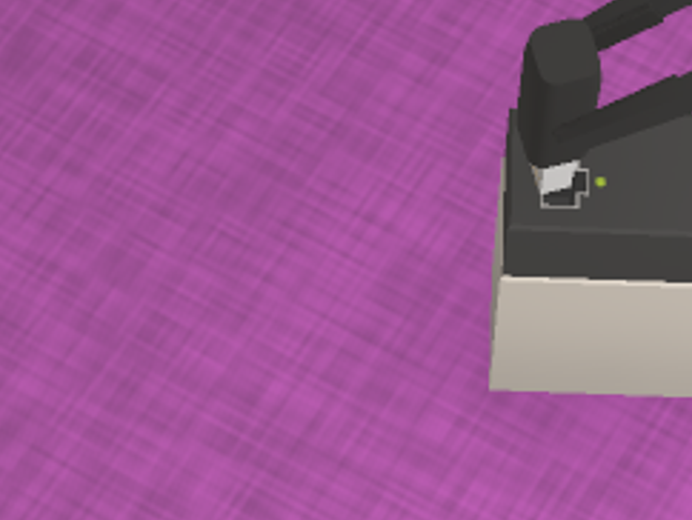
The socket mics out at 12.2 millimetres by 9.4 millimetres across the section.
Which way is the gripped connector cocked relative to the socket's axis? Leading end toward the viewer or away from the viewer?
Away
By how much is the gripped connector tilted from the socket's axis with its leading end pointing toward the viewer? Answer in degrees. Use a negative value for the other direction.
-9
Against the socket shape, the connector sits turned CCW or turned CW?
CCW
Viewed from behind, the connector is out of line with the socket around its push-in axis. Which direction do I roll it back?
Clockwise
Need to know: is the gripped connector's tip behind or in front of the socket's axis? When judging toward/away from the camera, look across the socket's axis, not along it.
Behind
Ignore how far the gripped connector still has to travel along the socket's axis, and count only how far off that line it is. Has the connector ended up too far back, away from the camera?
Yes
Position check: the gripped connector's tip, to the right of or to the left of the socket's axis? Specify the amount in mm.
Left, 2.8 mm
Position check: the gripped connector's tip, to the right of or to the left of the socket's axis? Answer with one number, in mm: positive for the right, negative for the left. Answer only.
-2.8
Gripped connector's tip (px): (547, 166)
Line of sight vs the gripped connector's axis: 25°
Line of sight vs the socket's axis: 35°
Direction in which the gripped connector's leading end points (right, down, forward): [0.00, 0.29, 0.96]
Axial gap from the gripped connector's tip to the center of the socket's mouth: 3.2 mm
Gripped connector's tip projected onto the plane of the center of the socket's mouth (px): (546, 175)
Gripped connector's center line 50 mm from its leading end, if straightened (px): (565, 15)
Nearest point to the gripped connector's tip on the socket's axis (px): (560, 172)
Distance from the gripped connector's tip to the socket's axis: 3.0 mm
